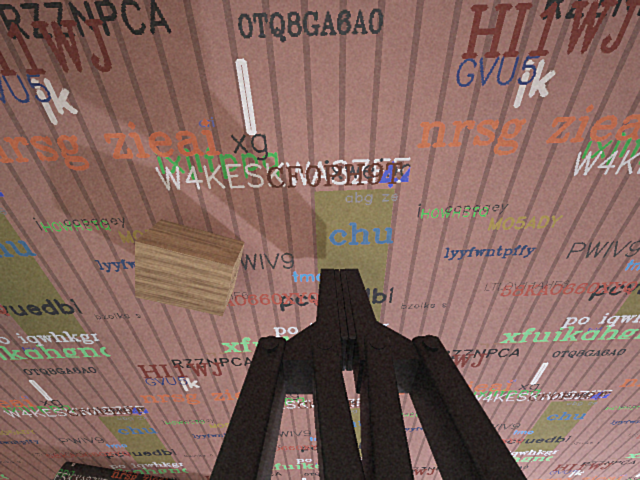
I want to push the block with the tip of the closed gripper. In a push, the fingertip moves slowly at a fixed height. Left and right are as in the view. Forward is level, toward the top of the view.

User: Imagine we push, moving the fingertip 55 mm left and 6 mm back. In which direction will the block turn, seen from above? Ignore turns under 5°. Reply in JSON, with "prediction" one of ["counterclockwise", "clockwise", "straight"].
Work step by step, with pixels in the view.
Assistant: The push goes from (338, 284) to (210, 295).
In the view, it goes mostly left.
The center of mass is at (192, 268).
The push's line passes below the center of mass.
Pushing left, below the center of mass, turns it clockwise.
Answer: {"prediction": "clockwise"}
